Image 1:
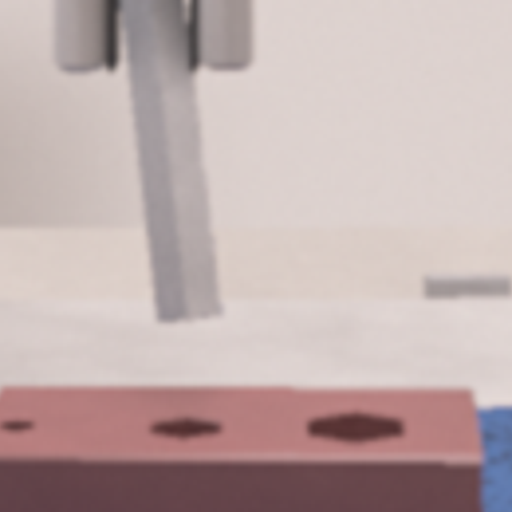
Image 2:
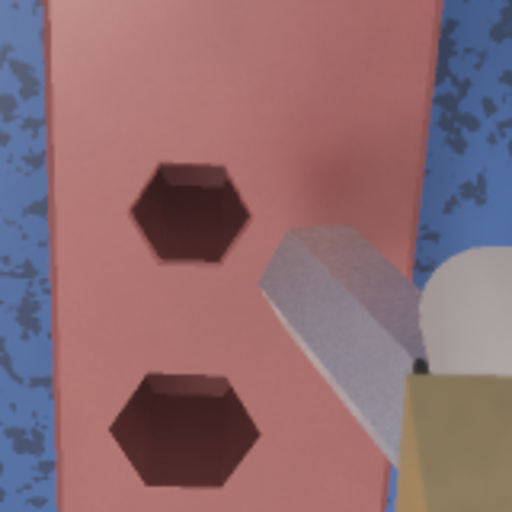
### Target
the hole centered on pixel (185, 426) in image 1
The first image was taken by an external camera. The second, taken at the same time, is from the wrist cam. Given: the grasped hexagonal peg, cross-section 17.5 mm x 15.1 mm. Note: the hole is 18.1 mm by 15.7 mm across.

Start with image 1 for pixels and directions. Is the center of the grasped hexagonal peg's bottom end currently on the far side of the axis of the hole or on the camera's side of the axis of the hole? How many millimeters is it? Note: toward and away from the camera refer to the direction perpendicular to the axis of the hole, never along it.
18.4 mm to the far side

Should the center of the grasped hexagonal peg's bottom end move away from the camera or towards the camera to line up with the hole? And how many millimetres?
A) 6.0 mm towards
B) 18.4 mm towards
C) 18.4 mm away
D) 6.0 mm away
B

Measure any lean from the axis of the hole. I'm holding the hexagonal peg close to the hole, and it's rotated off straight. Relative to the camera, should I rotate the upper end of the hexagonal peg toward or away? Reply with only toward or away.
toward

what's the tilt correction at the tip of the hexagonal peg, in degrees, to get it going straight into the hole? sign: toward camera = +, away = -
-14.9°

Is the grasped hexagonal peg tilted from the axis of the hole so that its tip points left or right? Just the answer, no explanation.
Right

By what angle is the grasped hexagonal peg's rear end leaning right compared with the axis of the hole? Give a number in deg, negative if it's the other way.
-5.9
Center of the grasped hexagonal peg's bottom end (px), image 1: [190, 319]
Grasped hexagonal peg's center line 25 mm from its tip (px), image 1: [177, 213]
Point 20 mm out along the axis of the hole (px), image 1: [184, 340]
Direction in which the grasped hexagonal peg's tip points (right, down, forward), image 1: [0.12, 0.98, -0.16]
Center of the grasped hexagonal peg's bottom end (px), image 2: [317, 277]
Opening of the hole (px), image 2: [190, 215]
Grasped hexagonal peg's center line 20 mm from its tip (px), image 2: [363, 327]
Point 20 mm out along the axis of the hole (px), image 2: [186, 272]
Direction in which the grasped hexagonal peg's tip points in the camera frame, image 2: [-0.26, -0.40, 0.88]
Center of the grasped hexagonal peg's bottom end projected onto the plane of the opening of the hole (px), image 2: [311, 220]
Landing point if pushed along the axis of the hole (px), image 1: [191, 404]

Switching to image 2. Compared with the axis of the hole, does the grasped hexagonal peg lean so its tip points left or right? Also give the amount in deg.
14.7° left
